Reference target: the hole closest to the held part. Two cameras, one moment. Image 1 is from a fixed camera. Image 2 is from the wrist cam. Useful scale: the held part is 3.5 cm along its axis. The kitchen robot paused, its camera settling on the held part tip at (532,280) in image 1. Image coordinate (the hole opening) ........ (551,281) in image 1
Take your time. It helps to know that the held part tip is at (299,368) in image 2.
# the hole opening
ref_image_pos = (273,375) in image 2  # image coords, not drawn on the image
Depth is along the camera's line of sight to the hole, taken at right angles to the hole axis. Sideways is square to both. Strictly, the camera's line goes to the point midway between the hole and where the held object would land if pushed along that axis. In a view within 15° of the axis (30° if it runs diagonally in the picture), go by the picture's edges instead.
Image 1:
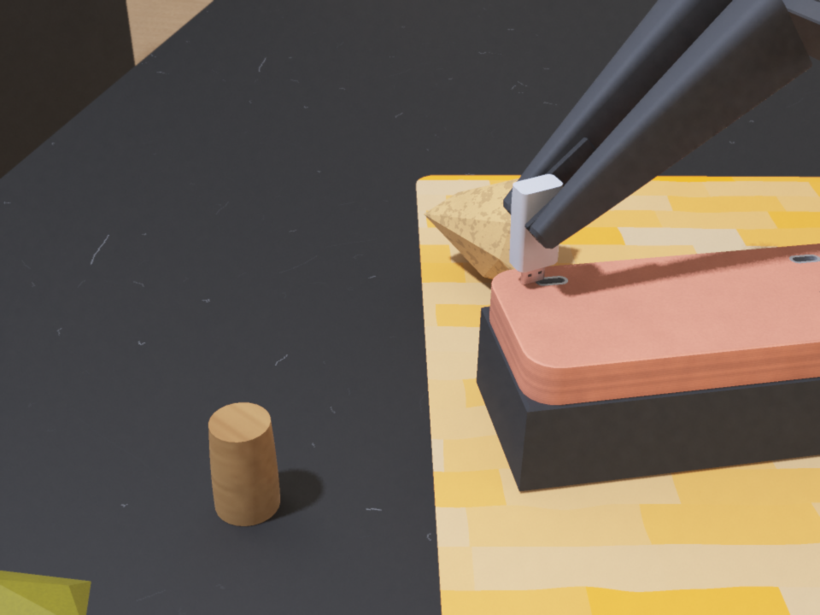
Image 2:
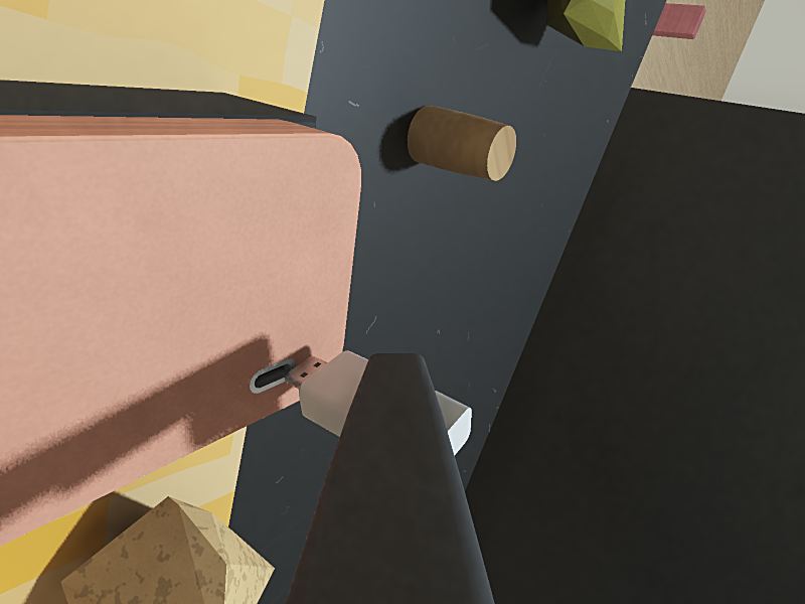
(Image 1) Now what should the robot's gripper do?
Tilt the held part's rear end 4° away from the viewer, pivoting on its leading end. Roll it 13° clockwise, as seen from its rear end. Move the held part 6.0 mm to the right and 1.5 mm away from the viewer. Then push it straight in.
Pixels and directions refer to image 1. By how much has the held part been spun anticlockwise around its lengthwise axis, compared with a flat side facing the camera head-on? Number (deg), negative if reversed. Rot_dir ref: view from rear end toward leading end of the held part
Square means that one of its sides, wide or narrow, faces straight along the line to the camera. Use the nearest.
31
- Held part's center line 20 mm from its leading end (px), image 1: (535,227)
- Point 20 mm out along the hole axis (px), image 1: (557,226)
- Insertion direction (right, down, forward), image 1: [-0.02, 0.84, 0.54]
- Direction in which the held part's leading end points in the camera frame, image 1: [0.03, 0.80, 0.59]
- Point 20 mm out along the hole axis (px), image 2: (348,426)
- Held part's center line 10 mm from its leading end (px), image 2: (336,387)
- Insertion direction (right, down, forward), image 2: [-0.77, -0.36, 0.53]
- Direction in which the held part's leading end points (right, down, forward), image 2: [-0.81, -0.30, 0.51]
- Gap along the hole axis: 0.4 mm
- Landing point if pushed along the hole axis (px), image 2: (298,367)
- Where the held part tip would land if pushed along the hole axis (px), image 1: (532,281)
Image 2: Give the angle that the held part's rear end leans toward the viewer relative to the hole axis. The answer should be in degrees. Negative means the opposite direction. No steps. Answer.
0
